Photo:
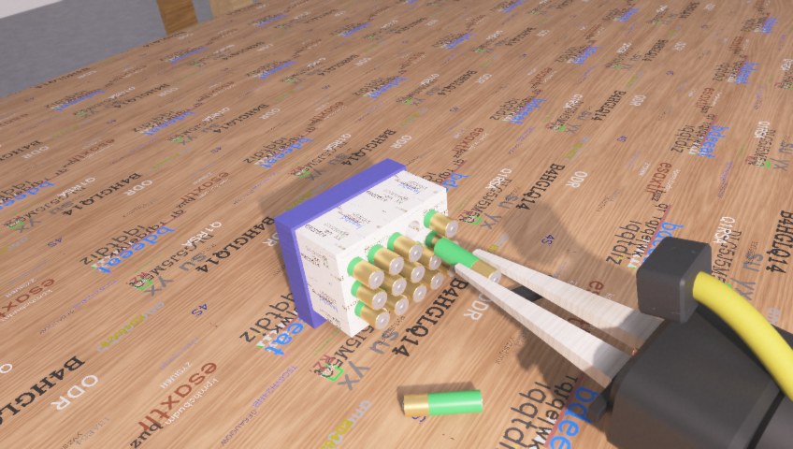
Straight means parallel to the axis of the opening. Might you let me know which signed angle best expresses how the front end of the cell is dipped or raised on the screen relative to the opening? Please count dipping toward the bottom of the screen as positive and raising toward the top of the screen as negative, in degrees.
-4.0°

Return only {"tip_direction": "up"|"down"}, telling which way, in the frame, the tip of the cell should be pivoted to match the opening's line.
{"tip_direction": "down"}

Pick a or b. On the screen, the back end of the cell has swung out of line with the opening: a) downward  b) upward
a

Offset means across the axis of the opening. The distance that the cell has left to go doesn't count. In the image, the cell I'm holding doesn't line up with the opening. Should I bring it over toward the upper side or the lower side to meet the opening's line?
upper

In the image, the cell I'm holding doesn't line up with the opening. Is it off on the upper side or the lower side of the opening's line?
lower

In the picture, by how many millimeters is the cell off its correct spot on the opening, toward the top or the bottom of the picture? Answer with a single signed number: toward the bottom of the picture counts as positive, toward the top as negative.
+1.6 mm
